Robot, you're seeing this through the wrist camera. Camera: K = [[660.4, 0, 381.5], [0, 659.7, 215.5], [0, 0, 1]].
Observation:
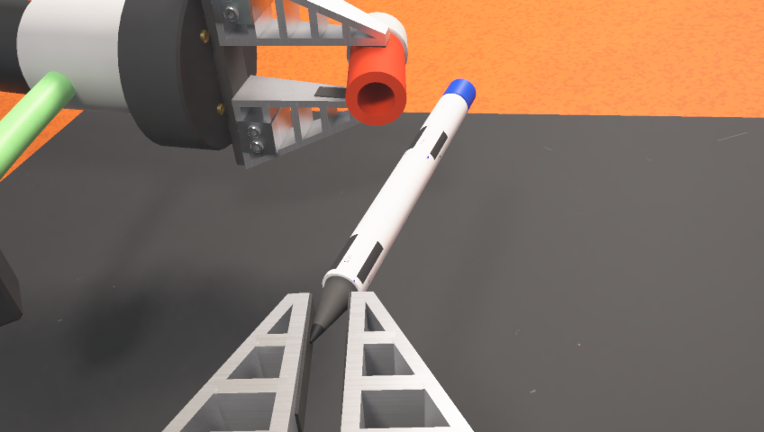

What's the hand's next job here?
Tilt the gripped pen's tail end 21° to the right, pivoting on its leading end. Shift the gripped pen 3.25 cm to the left and 0.98 cm further from the camera. Then guide it straight in.
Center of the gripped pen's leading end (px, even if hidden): [462, 90]
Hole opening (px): [376, 99]
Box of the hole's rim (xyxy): [357, 82, 395, 115]
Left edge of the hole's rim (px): [357, 101]
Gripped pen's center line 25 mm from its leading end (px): [441, 125]
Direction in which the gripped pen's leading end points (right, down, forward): [0.36, -0.59, 0.72]
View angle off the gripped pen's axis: 31°
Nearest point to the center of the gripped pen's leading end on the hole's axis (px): [375, 122]
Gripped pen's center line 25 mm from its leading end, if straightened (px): [469, 127]
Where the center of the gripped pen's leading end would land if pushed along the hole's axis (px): [458, 68]
